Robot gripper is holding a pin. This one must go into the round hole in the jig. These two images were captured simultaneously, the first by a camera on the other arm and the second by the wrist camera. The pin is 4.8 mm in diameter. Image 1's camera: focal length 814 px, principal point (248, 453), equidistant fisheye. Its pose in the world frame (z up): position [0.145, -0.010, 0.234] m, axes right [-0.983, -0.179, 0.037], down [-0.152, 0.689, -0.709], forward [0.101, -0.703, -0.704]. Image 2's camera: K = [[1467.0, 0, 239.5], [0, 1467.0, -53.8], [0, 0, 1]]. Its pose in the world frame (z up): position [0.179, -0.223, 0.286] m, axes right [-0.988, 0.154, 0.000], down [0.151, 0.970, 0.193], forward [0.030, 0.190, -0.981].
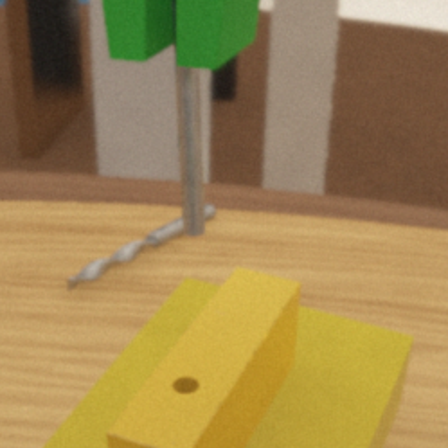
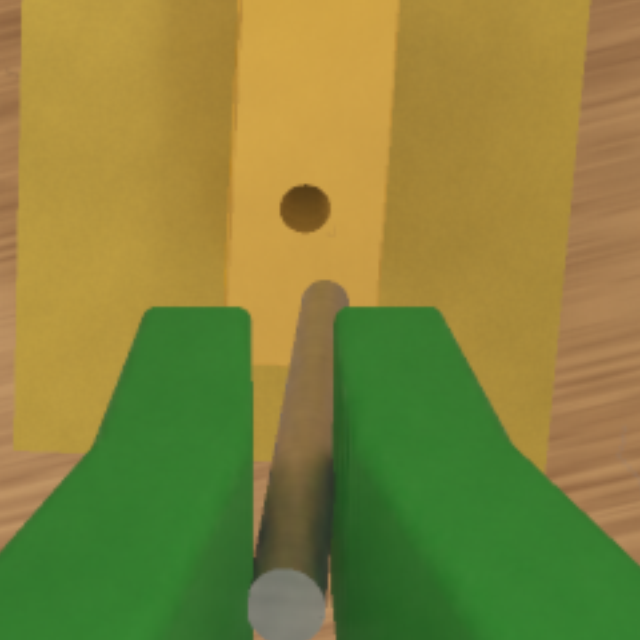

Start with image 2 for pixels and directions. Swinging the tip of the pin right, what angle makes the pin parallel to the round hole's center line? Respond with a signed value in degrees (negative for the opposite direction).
-5
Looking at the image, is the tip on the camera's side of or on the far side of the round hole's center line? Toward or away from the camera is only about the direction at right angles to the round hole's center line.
camera's side
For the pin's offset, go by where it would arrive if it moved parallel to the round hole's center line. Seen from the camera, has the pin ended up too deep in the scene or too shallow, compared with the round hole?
Too shallow
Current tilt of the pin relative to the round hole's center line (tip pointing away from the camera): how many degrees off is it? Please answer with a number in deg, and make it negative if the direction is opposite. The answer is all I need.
8
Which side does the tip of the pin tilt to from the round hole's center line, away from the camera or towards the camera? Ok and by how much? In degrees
away, 8°
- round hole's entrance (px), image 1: (185, 385)
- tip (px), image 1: (194, 232)
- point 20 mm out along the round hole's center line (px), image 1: (184, 316)
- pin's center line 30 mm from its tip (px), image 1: (188, 95)
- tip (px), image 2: (325, 303)
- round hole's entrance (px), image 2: (305, 208)
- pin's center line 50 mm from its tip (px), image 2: (295, 535)
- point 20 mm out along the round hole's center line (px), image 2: (312, 273)
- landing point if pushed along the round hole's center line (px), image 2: (307, 170)
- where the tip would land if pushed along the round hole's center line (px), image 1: (194, 373)
